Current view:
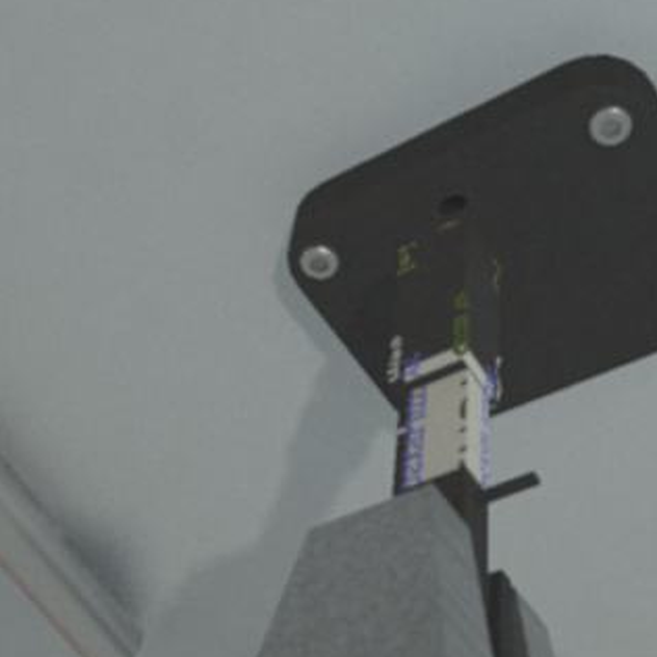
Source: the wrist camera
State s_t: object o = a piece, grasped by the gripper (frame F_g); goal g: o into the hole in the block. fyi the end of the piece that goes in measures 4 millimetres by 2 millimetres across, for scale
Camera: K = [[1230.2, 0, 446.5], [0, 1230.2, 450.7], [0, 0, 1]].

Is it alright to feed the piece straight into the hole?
Yes. It's lined up and straight, so slide it straight in.
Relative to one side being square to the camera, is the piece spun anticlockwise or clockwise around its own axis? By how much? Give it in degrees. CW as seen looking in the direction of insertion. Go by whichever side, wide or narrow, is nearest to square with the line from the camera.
Anticlockwise, 31°
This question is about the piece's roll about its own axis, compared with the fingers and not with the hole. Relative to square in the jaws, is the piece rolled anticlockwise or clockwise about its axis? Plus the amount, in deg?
0°
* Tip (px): (450, 229)
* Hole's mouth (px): (451, 205)
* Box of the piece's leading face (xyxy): [436, 220, 465, 238]
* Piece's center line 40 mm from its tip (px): (441, 459)
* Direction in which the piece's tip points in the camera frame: [0.03, -0.70, 0.72]
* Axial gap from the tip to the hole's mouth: 5.2 mm
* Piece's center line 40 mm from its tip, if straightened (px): (441, 459)
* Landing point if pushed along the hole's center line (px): (451, 205)
